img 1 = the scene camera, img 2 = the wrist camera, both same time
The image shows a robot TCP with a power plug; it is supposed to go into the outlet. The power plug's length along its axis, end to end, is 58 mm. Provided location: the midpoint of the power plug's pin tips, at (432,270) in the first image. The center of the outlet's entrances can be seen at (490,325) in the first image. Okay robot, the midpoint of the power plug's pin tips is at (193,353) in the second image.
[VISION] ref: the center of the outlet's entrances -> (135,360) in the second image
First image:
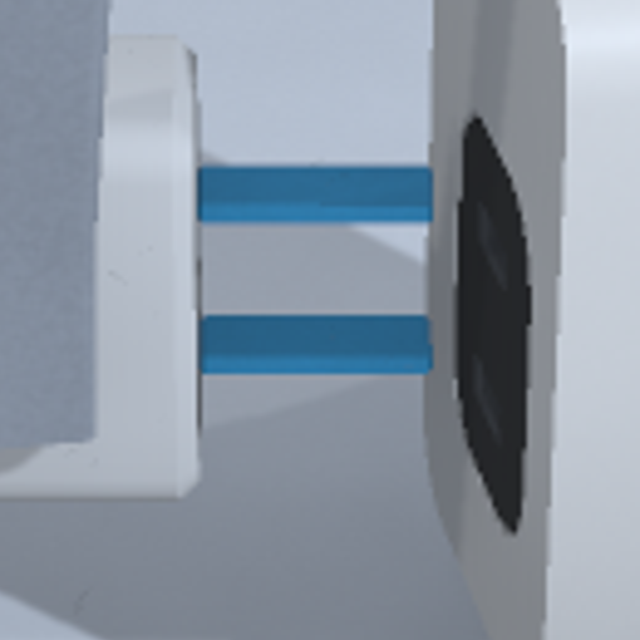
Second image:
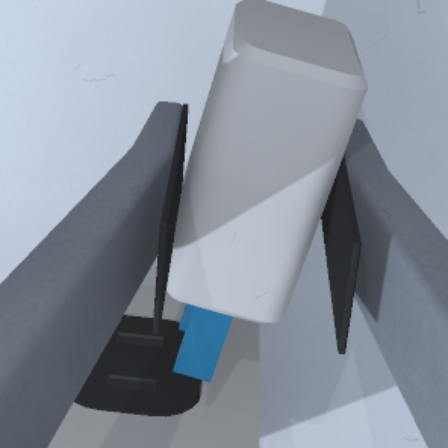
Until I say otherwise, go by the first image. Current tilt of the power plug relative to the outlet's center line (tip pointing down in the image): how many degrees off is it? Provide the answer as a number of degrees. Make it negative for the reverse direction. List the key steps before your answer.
Tip at (432,270)
20 mm back along its center line: (160,269)
If it were straight, that would be at (164,292)
The difference has a component of 23.8 px up in the image
At about 13.7 px/mm, that's 23.8 / 13.7 = 1.7 mm
Its back end leans asin(1.7 / 20) = 5° that way, so its tip points down in the image
=> 5
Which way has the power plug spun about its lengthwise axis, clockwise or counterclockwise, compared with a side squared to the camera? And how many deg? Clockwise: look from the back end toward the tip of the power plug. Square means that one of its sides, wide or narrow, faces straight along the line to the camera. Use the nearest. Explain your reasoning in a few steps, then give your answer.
Across its tip, its midline runs from (431,354) to (433,185)
Square to the camera, that would run from (432,366) to (432,174)
So it's rolled about 29° clockwise
=> Clockwise, 29°
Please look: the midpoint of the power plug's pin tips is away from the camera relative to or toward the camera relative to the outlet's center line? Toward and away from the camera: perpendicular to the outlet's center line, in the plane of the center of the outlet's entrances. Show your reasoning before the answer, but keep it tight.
The first image: tip at (432,270), outlet at (490,325)
The second image: tip at (193,353), outlet at (135,360)
Let g be the gap along the axis, d the offset away from the first image's camera, and s the offset downward in the first image
s ≈ -4.3 mm
In the first image it looks 3.9 mm out along the axis: 0.98 g + 0.21 d = 3.9
In the second image it looks 9.7 mm across the axis (right is positive): 0.9 d - 0.44 s = 9.7
Solving: g = 2.1 mm, d = 8.7 mm
=> Away
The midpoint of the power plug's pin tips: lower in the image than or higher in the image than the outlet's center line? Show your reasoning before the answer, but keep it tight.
Tip at (432,270), outlet at (490,325)
Gap along the axis ≈ 2.1 mm
Pushed straight in, it lands at (460,268)
Its miss has a component of 59.3 px up in the image
Scale that way ≈ 13.69 px/mm
Offset = 59.3 / 13.69 = 4.3 mm
=> Higher
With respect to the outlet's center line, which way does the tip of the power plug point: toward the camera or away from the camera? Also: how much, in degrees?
Toward, 10°
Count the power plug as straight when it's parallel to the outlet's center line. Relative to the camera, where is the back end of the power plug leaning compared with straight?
Away from the camera
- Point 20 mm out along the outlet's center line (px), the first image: (217,348)
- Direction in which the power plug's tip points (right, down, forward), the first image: [1.00, 0.00, 0.08]
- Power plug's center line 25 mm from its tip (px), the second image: (236,225)
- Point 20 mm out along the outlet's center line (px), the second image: (142,255)
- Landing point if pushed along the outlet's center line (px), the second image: (192,364)
